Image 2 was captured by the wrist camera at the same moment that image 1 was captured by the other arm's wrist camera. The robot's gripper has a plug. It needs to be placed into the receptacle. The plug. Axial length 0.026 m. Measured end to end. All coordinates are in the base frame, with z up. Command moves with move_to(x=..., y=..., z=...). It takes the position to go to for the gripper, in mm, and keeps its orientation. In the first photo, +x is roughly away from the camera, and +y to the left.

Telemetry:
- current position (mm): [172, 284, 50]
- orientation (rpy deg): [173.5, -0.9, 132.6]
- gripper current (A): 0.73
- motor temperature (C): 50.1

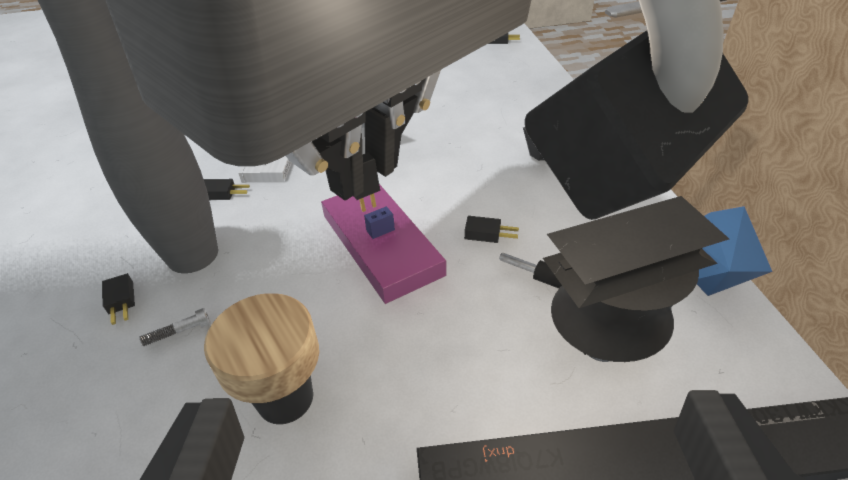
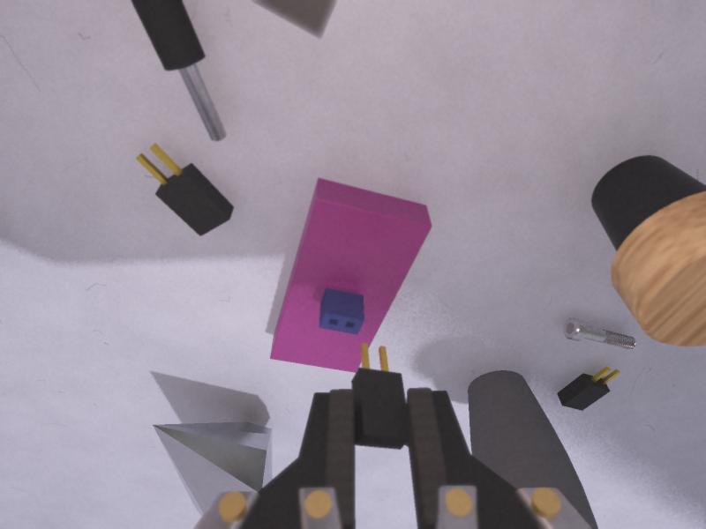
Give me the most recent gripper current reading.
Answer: 0.73 A

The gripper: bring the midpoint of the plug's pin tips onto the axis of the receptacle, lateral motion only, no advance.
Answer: move_to(x=181, y=280, z=50)

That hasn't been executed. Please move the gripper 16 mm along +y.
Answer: move_to(x=172, y=300, z=50)
